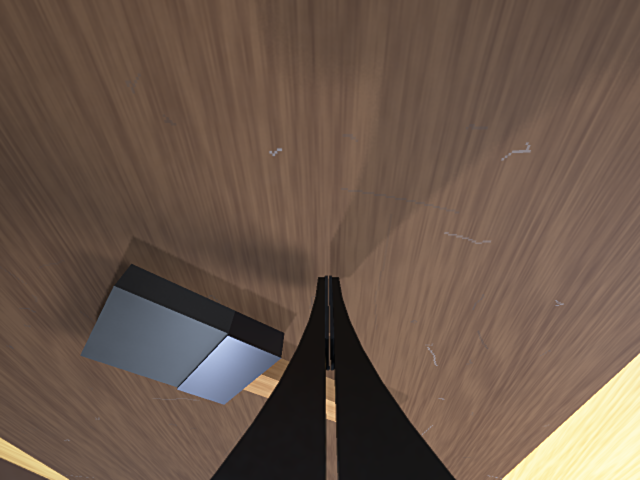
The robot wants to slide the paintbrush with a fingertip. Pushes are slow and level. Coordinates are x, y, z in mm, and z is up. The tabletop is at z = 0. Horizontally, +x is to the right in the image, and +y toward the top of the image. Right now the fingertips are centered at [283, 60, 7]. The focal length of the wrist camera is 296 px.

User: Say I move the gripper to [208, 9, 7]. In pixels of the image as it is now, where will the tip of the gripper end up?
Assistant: [173, 363]

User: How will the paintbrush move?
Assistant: It slides, and turns counterclockwise by about 30° (seen from above).

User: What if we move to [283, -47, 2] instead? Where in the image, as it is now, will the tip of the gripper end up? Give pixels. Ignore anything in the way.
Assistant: [325, 407]

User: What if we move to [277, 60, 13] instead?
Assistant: [313, 303]
